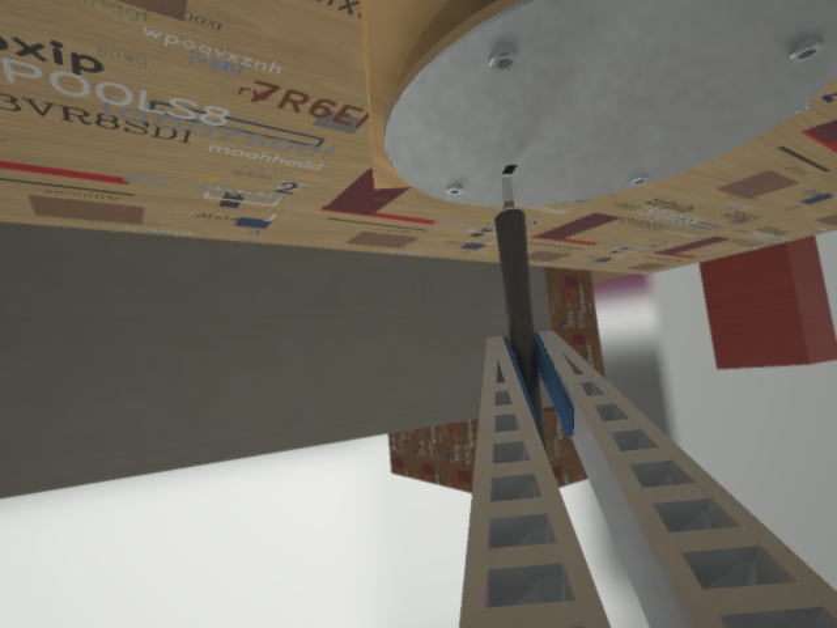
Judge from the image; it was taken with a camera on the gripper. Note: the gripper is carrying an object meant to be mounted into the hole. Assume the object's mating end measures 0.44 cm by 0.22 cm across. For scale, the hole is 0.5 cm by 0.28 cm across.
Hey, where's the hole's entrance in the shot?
(509, 169)

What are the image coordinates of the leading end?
(505, 180)

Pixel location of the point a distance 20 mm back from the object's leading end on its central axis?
(514, 262)

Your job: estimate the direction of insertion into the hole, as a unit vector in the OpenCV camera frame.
[-0.09, -0.99, 0.13]

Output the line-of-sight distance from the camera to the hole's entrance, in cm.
12.0 cm

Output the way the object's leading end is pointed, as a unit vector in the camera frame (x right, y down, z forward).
[-0.07, -0.99, 0.14]

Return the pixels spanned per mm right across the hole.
4.2

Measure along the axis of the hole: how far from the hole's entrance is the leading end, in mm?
3.0 mm

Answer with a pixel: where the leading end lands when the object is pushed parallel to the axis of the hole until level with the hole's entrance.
(504, 168)

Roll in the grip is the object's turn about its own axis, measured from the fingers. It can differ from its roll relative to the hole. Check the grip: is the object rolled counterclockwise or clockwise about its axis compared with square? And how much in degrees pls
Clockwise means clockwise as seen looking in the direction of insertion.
Unclear from this view: somewhere between 22 degrees clockwise and 11 degrees counterclockwise. I'd look again from closer, or from another side.

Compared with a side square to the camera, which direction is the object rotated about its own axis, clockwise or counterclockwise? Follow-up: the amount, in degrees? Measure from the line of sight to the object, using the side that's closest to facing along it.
Can't tell exactly from this view: somewhere between 31 degrees clockwise and 2 degrees counterclockwise. A closer look or another angle would help.

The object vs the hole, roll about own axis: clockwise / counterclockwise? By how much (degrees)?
Hard to tell from this view: probably between 15 degrees clockwise and 18 degrees counterclockwise. I'd look again from closer, or from another side.

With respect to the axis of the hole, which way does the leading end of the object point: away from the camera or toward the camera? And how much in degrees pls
Away, 1 degree
